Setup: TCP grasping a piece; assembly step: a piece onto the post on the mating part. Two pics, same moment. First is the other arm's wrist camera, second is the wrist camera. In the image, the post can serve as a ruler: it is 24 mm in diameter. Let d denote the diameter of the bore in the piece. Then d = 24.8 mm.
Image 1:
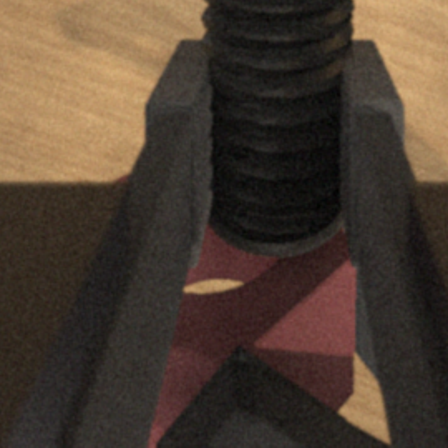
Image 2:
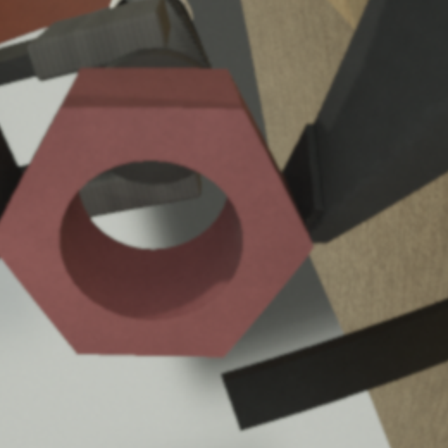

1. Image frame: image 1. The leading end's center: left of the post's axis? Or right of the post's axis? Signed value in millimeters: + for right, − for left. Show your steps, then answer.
Leading end at [211, 220], post at [275, 199]
Gap along the axis ≈ 1.7 mm
Pushed straight on, it lands at [212, 210]
Its miss has a component of 63.3 px left
Scale that way ≈ 6.44 px/mm
Offset = 63.3 / 6.44 = 9.8 mm
Final answer: -9.8
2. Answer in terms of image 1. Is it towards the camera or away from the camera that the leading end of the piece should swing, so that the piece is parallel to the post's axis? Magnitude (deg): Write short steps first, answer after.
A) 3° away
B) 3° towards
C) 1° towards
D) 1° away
Leading end at [211, 220]
20 mm back along its center line: [211, 346]
If it were straight, that would be at [210, 342]
The difference has a component of 3.6 px towards the camera
At about 6.55 px/mm, that's 3.6 / 6.55 = 0.5 mm
Its back end leans asin(0.5 / 20) = 1° that way, so its leading end points away from the camera
Final answer: C
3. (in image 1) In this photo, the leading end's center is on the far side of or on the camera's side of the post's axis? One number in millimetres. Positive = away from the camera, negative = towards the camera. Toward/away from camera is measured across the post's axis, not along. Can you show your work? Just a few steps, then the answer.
Image 1: leading end at [211, 220], post at [275, 199]
Image 2: leading end at [153, 182], post at [154, 121]
Let g be the gap along the axis, d the offset away from image 1's camera, and s the offset to the right in image 1
s ≈ -9.8 mm
In image 1 it looks 2.9 mm out along the axis: 0.79 g - 0.61 d - 0.04 s = 2.9
In image 2 it looks -0.6 mm across the axis (right is positive): 0.99 d - 0.12 s = -0.6
Solving: g = 1.8 mm, d = -1.8 mm
Final answer: -1.8
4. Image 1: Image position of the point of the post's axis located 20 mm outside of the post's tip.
[273, 317]
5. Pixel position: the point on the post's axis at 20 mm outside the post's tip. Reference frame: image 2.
[156, 170]
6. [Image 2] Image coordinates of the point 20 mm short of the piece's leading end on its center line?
[151, 244]
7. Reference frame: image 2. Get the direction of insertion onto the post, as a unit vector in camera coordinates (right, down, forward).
[0.00, -0.47, 0.88]
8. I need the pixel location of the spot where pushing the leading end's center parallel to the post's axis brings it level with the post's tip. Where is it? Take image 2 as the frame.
[153, 178]
